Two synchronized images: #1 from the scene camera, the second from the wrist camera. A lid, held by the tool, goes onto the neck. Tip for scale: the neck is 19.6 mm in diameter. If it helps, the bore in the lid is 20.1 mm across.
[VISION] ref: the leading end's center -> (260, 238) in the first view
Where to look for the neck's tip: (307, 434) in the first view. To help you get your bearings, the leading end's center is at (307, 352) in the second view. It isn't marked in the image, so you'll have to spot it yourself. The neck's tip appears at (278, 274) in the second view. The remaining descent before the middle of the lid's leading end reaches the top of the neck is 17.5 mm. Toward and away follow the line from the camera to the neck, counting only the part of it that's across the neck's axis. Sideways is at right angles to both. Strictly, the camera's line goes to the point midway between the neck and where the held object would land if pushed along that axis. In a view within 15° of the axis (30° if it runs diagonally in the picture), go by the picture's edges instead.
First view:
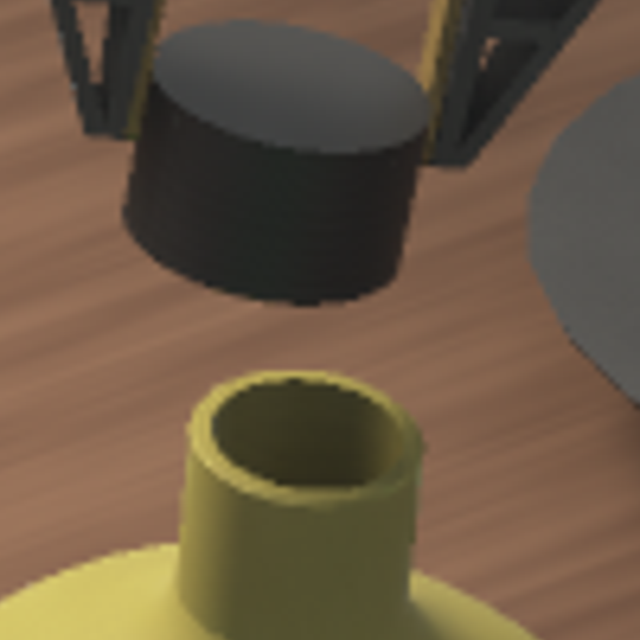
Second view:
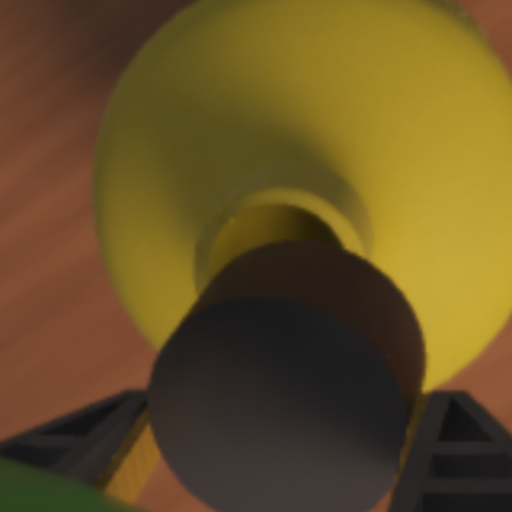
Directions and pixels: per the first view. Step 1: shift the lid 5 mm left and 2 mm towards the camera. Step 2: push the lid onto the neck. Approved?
No. That move goes the wrong way. Swing the lid's back end 5° left and 7° towards the camera, pivoting on its leading end. Shift the lid 5 mm right and 2 mm towards the camera. Then slide it straight on.
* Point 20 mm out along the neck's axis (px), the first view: (327, 233)
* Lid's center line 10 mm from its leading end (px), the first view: (281, 131)
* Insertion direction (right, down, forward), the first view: [-0.03, 0.89, 0.46]
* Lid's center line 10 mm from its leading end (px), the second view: (285, 399)
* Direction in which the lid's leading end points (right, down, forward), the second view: [0.01, -0.33, 0.94]
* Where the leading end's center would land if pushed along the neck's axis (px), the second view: (324, 299)
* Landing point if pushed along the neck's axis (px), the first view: (243, 412)
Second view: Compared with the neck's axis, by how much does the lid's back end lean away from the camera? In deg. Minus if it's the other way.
+8
